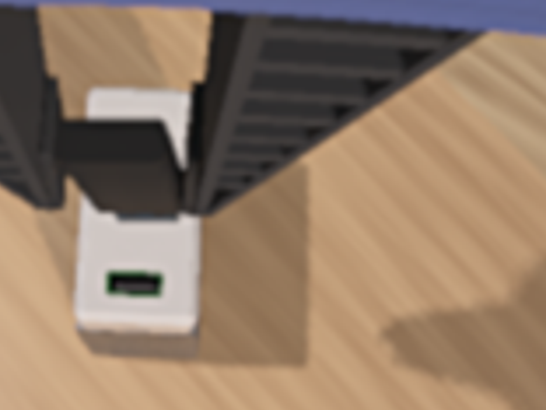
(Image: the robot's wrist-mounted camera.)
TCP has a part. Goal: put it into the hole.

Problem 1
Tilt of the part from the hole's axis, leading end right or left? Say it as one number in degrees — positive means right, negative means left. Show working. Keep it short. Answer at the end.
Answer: Leading end at (148, 211)
30 mm back along its center line: (126, 168)
If it were straight, that would be at (150, 155)
The difference has a component of 24.8 px left
At about 6.16 px/mm, that's 24.8 / 6.16 = 4.0 mm
Its back end leans asin(4.0 / 30) = 8° that way, so its leading end points right
Answer: +8
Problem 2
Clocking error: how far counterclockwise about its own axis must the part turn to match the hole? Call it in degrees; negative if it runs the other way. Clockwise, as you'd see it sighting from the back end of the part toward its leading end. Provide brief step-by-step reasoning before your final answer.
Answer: Across its leading end, its midline runs from (118, 210) to (179, 211)
Matched to the hole, that would run from (118, 210) to (179, 211)
So it's rolled about 0°
Answer: 0
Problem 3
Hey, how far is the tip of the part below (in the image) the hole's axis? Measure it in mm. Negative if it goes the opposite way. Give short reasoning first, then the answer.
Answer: Leading end at (148, 211), hole at (134, 283)
Gap along the axis ≈ 51.7 mm
Pushed straight in, it lands at (146, 274)
Its miss has a component of 8.6 px up in the image
Scale that way ≈ 3.97 px/mm
Offset = 8.6 / 3.97 = 2.2 mm
Answer: -2.2
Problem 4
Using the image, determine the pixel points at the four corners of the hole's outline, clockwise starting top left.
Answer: (109, 272), (160, 274), (159, 295), (108, 292)
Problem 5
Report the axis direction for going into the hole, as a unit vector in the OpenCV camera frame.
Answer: [0.07, 0.25, 0.97]
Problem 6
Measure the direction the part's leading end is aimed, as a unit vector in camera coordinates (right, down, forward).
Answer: [0.20, 0.17, 0.96]
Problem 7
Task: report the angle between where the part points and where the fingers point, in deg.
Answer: 9
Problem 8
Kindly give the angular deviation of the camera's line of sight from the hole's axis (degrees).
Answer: 13
